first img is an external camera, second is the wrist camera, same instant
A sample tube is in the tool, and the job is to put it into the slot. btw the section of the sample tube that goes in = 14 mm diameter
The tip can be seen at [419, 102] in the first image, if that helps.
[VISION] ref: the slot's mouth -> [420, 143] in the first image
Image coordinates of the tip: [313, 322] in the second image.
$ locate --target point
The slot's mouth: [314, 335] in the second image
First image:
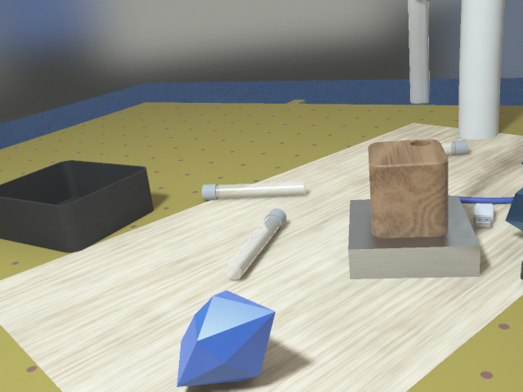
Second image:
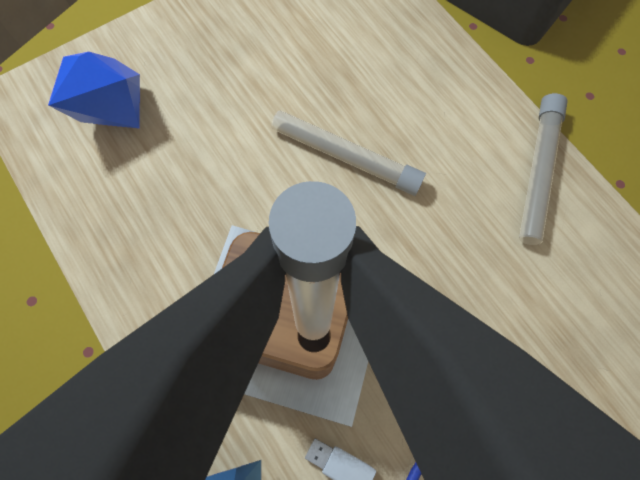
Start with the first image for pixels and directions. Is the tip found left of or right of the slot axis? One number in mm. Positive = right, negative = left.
-0.1
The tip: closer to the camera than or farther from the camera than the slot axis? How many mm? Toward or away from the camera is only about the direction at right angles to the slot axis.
0.4 mm closer
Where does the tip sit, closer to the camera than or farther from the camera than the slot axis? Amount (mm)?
0.4 mm closer
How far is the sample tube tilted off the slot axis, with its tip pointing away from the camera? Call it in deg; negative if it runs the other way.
+0.1
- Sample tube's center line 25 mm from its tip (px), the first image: [419, 69]
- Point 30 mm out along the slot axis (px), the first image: [420, 105]
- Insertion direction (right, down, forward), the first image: [0.11, 0.93, 0.34]
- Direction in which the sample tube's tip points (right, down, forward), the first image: [0.11, 0.93, 0.34]
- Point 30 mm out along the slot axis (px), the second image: [314, 323]
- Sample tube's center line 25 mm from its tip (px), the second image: [313, 309]
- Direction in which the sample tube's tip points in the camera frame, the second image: [-0.01, 0.33, 0.94]
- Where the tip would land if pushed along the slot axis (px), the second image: [313, 334]
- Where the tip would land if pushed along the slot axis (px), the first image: [420, 143]
